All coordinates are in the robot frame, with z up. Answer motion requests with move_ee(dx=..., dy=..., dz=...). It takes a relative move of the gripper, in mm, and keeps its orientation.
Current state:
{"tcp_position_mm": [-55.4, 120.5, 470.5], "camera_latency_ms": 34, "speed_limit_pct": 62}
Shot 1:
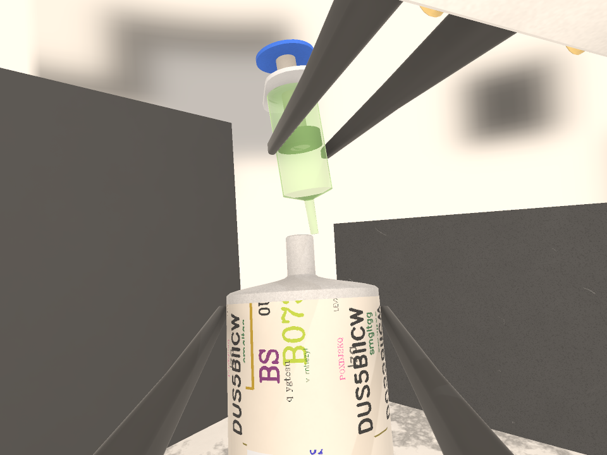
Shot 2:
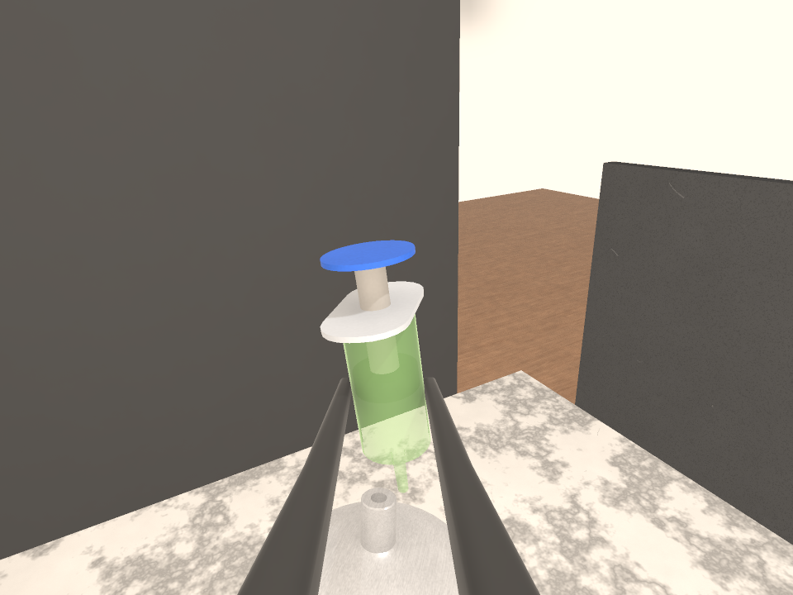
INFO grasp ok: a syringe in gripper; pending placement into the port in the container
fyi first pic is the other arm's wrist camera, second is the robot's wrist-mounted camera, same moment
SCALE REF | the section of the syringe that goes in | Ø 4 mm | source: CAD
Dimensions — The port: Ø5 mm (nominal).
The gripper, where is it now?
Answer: [-55.4, 120.5, 470.5]
